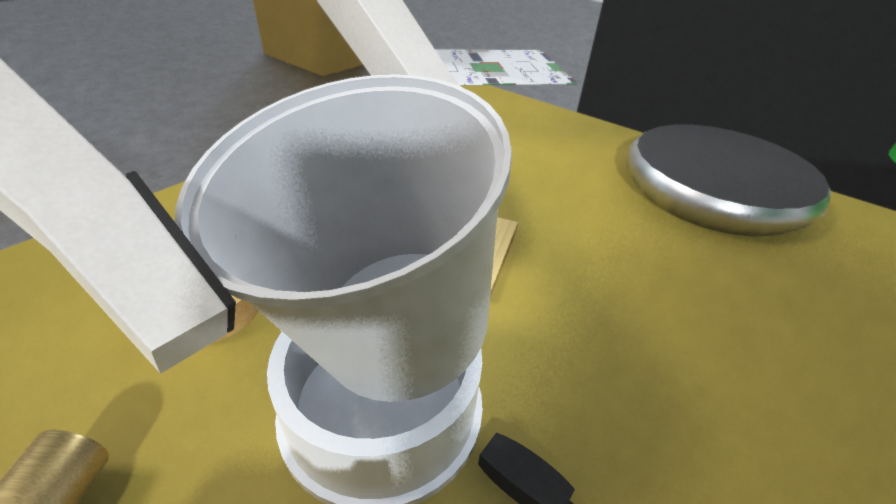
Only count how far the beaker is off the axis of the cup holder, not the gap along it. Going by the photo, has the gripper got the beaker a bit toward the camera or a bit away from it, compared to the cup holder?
A bit away from the camera, 5.0 mm.
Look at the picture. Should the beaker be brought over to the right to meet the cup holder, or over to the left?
left
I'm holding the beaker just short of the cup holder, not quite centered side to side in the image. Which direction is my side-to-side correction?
Leftward.
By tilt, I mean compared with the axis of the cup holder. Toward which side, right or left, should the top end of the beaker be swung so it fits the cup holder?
right
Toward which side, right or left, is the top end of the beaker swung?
left
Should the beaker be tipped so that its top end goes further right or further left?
right
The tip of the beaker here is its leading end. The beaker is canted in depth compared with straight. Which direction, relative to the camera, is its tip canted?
Away from the camera
